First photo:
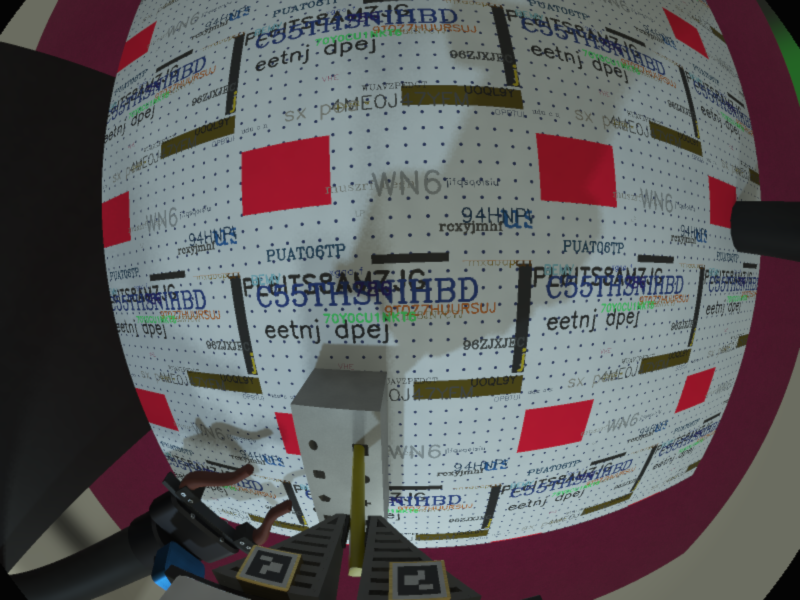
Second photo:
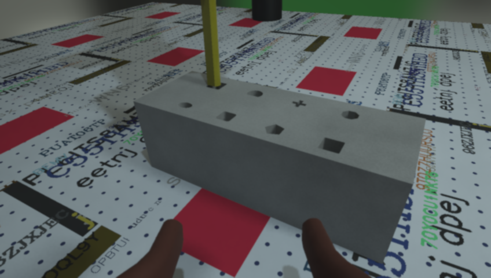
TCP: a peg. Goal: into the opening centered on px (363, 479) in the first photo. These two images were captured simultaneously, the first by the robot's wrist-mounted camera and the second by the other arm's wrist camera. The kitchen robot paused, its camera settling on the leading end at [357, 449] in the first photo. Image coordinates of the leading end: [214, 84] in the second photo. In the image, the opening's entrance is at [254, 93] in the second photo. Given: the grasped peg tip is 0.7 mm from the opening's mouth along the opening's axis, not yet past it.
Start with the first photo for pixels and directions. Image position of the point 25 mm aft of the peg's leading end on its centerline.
[356, 478]
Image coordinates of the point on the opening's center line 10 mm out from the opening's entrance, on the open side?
[360, 490]
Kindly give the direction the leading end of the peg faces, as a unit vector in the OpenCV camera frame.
[-0.09, -0.16, 0.98]
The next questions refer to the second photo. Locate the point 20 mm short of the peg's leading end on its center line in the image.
[211, 50]
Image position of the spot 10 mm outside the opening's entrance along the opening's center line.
[254, 77]
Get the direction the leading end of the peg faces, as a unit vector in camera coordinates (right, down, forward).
[0.02, 0.90, 0.43]
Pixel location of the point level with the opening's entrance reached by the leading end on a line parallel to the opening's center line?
[214, 86]
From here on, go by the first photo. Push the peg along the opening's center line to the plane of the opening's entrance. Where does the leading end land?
[357, 448]
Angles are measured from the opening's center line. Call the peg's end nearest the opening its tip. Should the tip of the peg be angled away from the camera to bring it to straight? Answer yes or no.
no
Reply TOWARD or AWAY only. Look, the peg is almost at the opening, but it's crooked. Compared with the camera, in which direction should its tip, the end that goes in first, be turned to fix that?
TOWARD
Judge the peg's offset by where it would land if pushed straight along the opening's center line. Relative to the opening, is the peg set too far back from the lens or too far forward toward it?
Too far forward toward the lens, 27 mm.
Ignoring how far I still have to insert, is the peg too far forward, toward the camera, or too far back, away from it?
It's too far forward.
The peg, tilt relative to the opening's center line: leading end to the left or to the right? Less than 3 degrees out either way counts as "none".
Left
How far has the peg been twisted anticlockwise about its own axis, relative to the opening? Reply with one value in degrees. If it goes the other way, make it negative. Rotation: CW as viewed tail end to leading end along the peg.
-11.2
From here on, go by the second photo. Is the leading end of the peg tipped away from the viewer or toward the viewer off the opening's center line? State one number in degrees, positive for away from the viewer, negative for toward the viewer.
-8.9
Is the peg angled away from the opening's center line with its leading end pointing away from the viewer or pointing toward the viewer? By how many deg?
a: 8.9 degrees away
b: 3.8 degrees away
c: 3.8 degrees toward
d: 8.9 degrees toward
d
